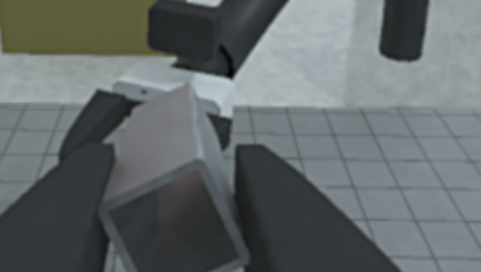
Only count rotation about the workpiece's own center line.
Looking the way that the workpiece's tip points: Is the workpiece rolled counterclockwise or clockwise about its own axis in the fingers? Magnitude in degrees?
26° counterclockwise
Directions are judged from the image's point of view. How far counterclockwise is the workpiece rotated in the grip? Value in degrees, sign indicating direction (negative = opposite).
26
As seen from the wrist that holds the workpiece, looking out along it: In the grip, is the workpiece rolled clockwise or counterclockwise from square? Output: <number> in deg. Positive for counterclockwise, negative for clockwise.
26
